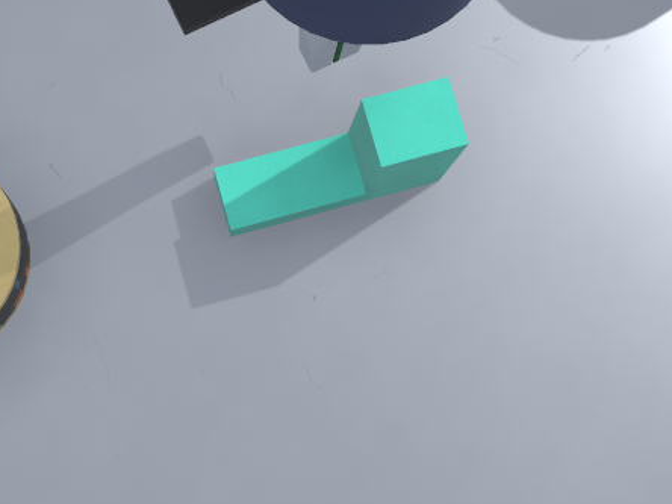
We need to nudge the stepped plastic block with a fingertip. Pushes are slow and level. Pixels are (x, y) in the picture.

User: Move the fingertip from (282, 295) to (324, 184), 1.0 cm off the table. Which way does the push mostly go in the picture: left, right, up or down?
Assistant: up

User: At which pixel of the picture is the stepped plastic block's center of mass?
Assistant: (367, 155)

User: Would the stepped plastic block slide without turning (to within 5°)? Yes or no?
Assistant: No
